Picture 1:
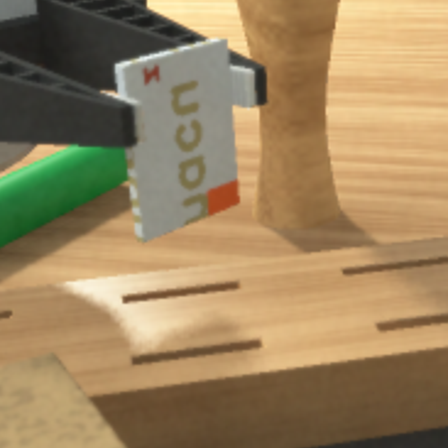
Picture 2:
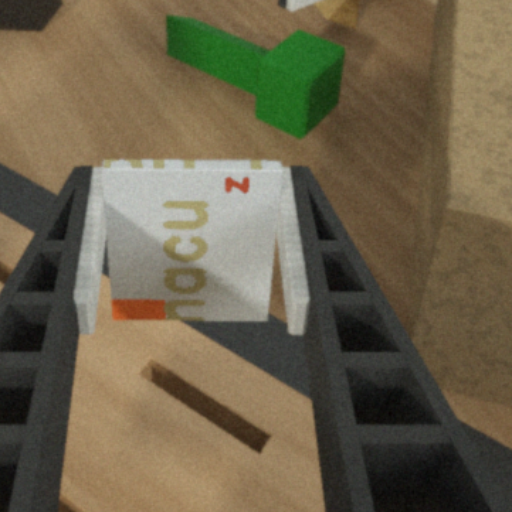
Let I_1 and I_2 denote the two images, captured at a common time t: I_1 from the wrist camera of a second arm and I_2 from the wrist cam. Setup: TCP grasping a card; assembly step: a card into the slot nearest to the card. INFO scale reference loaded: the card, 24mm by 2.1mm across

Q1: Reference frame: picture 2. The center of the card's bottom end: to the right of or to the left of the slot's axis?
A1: Left

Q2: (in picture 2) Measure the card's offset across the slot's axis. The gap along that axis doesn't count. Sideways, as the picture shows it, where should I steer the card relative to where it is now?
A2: Further right

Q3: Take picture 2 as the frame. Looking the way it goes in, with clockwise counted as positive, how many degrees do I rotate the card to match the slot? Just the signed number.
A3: +35

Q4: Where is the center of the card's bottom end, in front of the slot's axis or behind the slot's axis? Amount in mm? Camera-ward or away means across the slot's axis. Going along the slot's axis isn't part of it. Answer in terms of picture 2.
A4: In front, 1.6 mm

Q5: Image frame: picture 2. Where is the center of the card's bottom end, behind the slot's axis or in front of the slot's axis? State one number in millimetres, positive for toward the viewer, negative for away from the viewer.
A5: +1.6
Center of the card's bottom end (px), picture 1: [190, 221]
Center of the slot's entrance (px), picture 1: [197, 351]
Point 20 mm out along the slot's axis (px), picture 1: [189, 257]
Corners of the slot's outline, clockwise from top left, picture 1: [131, 355], [260, 337], [263, 346], [132, 364]
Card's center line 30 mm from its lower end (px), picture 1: [174, 62]
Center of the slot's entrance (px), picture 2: [202, 402]
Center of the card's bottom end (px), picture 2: [189, 315]
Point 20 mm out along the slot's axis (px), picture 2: [203, 331]
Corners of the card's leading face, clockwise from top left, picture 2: [113, 309], [265, 310], [266, 321], [112, 320]
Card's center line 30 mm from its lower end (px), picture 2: [192, 175]
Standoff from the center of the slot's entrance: 26.2 mm
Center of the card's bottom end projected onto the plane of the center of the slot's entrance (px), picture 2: [189, 411]
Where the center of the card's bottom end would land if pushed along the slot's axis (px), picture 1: [200, 344]

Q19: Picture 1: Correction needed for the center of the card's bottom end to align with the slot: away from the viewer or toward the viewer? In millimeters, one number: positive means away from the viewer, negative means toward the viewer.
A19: -2.6

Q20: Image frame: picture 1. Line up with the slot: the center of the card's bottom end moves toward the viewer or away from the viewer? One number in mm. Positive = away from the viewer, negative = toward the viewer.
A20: -2.6

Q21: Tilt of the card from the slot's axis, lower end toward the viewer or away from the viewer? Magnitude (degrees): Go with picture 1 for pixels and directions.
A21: 0°
